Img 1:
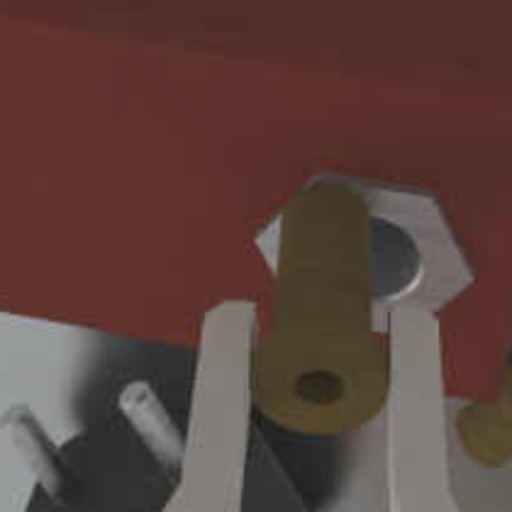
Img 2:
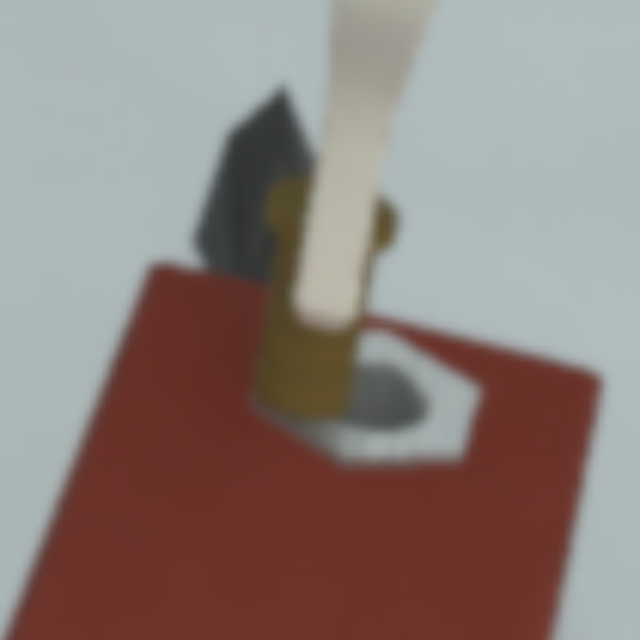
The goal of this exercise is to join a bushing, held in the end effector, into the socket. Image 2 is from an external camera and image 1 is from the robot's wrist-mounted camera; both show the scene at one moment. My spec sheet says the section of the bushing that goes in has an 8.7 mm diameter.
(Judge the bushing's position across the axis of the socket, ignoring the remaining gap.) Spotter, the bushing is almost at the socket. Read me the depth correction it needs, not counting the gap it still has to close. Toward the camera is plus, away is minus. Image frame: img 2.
-3.8 mm

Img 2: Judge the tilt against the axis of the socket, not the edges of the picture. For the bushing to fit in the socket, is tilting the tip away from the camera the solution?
Yes

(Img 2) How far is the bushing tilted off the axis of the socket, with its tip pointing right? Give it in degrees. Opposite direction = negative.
-1
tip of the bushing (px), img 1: (326, 218)
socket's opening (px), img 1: (363, 260)
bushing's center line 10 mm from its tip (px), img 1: (322, 298)
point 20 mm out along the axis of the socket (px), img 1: (335, 434)
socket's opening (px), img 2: (365, 393)
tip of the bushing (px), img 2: (300, 396)
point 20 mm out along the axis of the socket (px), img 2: (396, 209)
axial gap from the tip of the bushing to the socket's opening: 0.7 mm
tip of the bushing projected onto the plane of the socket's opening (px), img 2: (299, 402)
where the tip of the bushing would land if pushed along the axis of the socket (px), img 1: (327, 213)
